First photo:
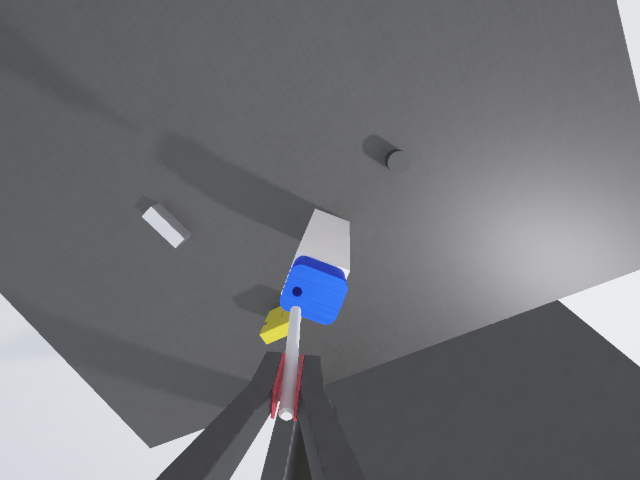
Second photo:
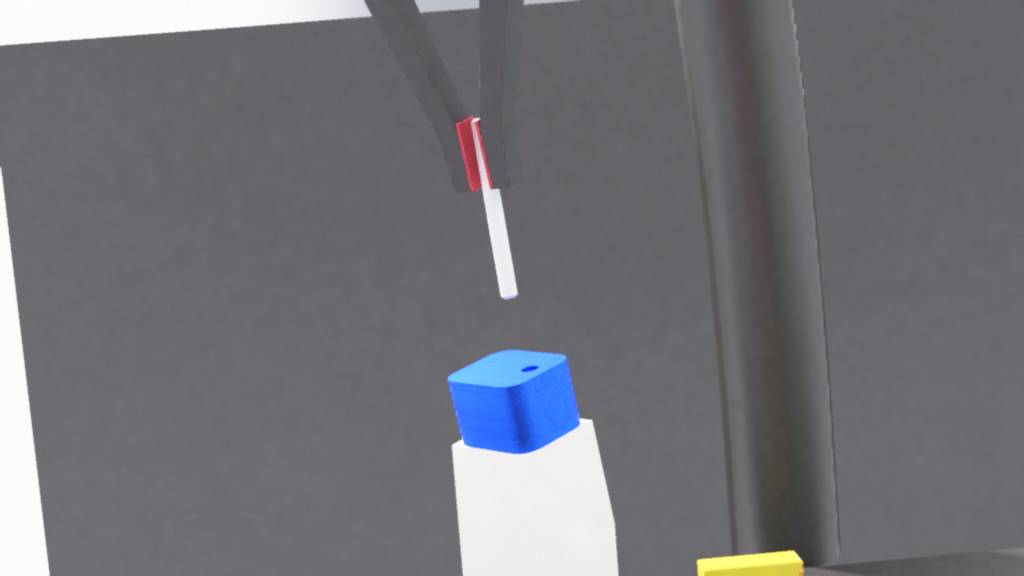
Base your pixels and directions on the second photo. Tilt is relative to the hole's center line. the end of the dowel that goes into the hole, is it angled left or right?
left
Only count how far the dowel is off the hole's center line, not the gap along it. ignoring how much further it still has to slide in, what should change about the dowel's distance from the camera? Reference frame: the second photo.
make it closer
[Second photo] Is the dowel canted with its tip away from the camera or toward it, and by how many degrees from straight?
Tip toward the camera, 11°
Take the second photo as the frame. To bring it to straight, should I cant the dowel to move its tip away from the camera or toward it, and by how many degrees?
Tip away from the camera, 11°
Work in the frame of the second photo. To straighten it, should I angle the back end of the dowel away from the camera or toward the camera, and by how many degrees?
Toward the camera, 11 degrees
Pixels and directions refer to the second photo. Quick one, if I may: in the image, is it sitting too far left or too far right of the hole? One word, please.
left
